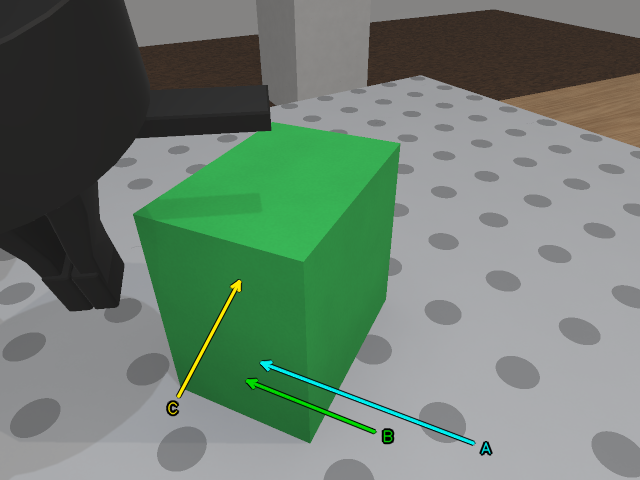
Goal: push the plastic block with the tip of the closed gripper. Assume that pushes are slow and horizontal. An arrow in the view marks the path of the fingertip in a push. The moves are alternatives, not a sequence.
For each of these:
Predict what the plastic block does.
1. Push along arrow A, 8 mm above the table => It slides, and turns clockwise by about 40° (seen from above).
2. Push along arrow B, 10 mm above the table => It slides, and turns clockwise by about 35° (seen from above).
